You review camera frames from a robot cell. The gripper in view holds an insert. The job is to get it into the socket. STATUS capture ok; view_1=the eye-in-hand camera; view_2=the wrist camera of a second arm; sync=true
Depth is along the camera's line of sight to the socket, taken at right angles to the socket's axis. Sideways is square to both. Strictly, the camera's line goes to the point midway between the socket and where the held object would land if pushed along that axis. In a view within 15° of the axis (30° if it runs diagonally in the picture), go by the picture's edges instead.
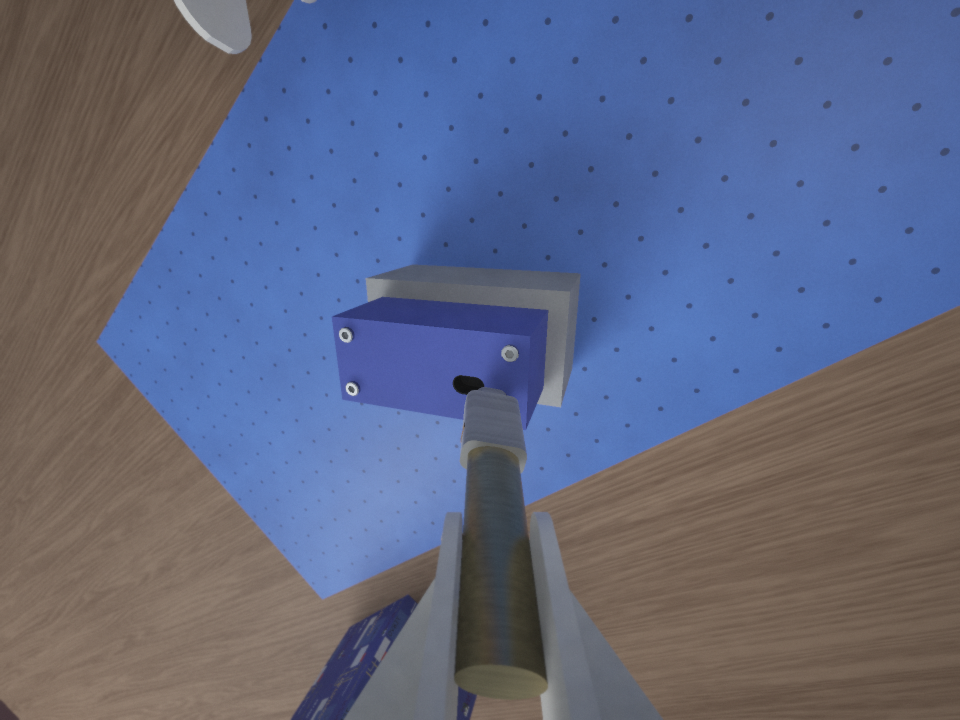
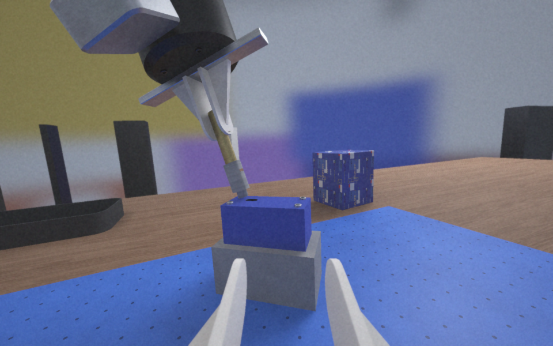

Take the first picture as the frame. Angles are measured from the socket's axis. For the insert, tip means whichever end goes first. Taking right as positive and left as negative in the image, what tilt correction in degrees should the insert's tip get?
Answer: 16°

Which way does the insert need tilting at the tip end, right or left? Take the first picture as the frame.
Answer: Right

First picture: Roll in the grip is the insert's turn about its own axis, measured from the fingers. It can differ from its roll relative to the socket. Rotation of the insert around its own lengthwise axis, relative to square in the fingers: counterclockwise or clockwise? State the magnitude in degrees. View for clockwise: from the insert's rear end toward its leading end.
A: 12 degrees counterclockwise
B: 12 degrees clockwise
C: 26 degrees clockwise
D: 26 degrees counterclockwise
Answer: B

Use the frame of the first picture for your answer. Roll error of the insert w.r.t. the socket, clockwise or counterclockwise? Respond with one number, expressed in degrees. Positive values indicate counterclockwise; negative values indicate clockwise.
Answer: -12

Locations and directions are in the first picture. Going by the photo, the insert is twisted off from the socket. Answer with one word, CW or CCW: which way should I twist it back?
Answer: CCW

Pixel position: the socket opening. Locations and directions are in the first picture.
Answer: [468, 385]

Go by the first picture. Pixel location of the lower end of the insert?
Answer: [491, 395]

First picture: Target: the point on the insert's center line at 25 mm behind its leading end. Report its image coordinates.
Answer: [492, 444]

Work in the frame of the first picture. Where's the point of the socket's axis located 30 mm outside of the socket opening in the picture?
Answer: [426, 435]

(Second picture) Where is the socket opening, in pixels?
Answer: [251, 199]

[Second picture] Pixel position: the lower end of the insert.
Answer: [243, 197]

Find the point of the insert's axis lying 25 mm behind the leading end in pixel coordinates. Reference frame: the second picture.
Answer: [233, 169]

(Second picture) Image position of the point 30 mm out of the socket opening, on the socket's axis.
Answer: [249, 164]

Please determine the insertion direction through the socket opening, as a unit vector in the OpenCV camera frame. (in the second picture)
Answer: [0.05, 0.99, 0.15]

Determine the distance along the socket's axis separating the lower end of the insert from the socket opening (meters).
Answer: 0.0018

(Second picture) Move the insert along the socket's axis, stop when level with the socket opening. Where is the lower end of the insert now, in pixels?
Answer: [243, 199]

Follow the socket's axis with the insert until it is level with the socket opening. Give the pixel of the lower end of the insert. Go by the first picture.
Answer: [492, 393]
